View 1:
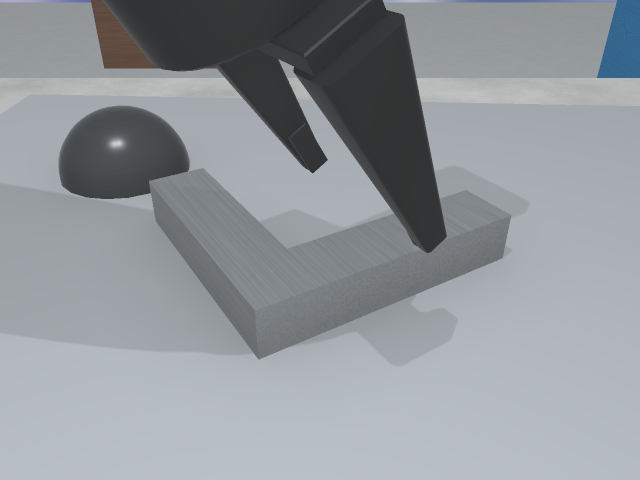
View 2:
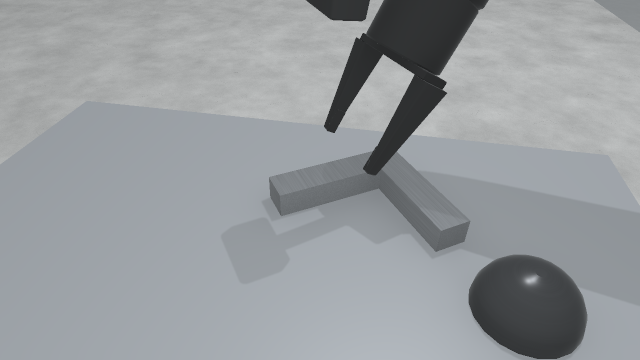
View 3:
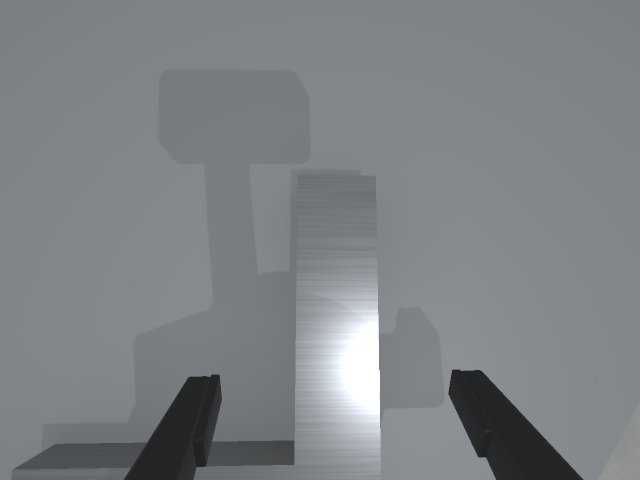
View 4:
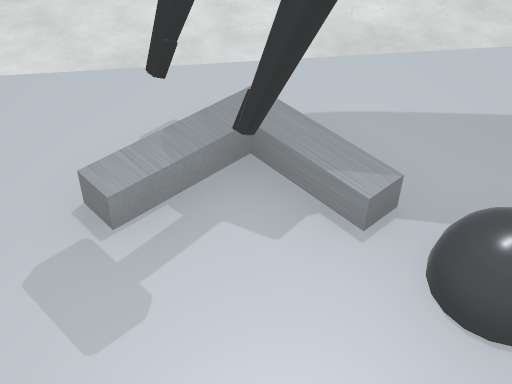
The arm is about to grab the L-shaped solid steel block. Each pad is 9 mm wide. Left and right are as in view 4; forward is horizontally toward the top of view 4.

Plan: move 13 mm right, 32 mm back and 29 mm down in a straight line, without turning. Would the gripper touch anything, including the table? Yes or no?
Yes
